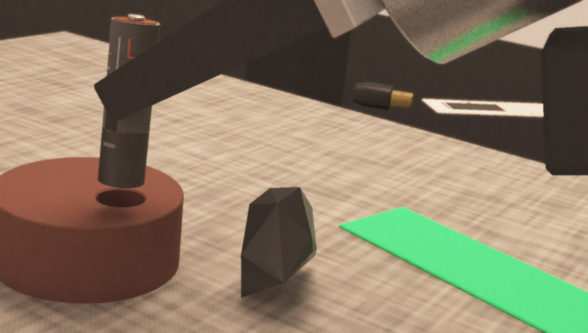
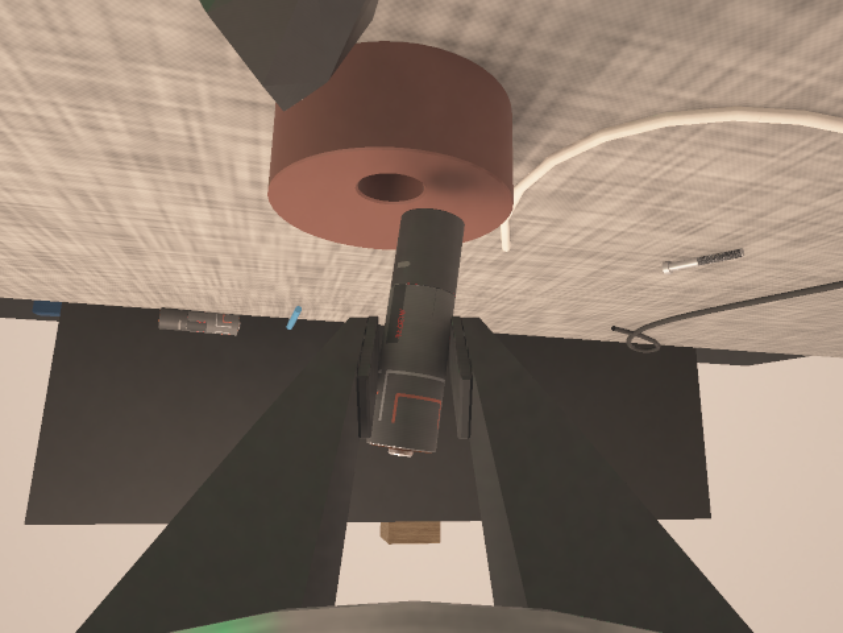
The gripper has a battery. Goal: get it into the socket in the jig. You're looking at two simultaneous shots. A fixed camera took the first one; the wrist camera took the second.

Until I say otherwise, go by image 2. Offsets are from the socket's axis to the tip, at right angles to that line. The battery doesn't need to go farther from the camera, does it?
Yes, it does.
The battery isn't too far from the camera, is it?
No, it isn't.
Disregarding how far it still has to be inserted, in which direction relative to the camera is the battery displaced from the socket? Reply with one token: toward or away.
toward
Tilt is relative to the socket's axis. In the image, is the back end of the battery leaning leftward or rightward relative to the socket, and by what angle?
Leftward, 6.6°
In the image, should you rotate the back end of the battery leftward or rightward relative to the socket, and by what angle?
Rightward, 6.6°
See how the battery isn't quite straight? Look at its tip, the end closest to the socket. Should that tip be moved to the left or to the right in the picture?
Left
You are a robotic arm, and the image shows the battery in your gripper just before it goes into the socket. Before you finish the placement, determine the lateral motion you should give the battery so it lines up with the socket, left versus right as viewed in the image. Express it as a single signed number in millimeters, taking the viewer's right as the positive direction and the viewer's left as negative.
-9.9 mm
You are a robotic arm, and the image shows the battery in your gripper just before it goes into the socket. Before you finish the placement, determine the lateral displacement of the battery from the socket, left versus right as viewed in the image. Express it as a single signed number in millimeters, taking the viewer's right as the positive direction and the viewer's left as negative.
+9.9 mm
